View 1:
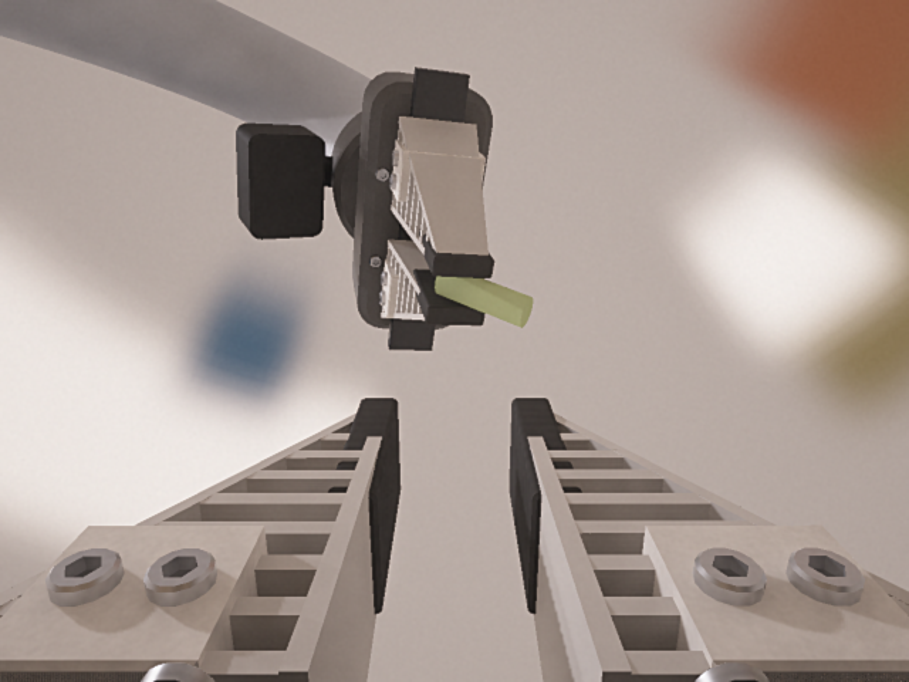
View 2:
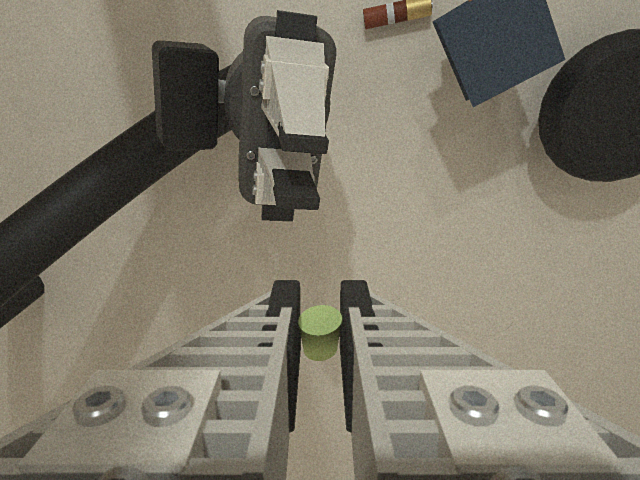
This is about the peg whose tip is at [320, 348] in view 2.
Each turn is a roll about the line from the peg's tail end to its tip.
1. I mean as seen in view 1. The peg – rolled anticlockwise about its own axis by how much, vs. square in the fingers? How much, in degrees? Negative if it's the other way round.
-8

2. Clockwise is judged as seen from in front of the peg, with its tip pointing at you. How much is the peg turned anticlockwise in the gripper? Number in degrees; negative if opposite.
-8
